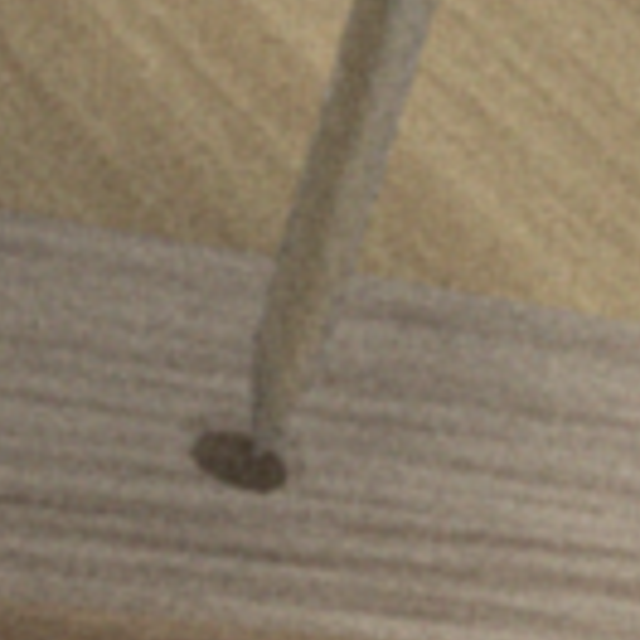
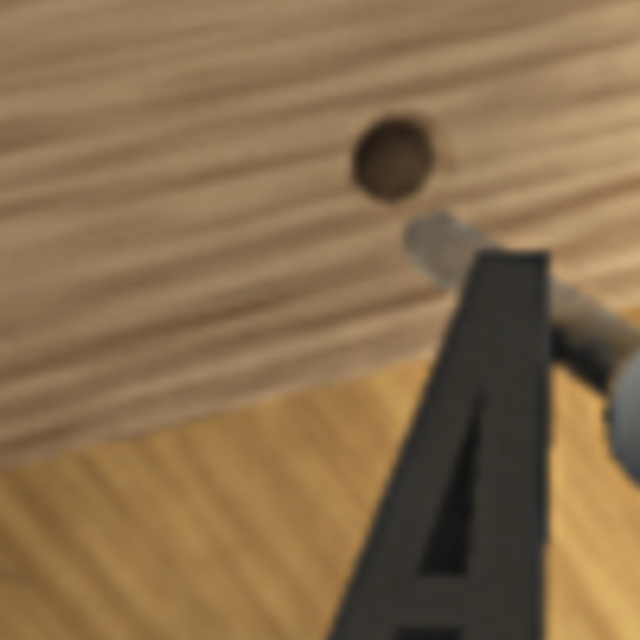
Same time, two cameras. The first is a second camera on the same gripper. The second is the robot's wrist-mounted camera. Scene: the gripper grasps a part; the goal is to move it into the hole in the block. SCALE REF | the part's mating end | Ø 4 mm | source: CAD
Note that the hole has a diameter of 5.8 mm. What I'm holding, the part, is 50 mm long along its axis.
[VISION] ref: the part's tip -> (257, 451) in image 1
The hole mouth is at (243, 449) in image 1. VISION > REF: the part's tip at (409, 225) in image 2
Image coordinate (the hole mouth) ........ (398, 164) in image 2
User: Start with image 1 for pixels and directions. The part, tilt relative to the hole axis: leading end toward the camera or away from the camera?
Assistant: toward
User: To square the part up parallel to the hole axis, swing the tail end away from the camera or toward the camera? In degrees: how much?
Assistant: toward, 4°
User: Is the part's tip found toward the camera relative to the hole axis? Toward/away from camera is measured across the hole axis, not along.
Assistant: yes
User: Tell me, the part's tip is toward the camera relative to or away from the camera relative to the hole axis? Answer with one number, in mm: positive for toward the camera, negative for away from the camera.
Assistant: +3.4
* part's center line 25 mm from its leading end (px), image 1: (382, 41)
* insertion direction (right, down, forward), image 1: [-0.37, 0.74, 0.57]
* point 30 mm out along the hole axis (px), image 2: (566, 294)
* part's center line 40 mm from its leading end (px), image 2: (624, 365)
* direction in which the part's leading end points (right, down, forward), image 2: [-0.35, -0.07, 0.93]
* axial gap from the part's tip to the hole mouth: 2.6 mm
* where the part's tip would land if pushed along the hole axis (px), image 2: (397, 215)
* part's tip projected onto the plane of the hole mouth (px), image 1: (244, 486)
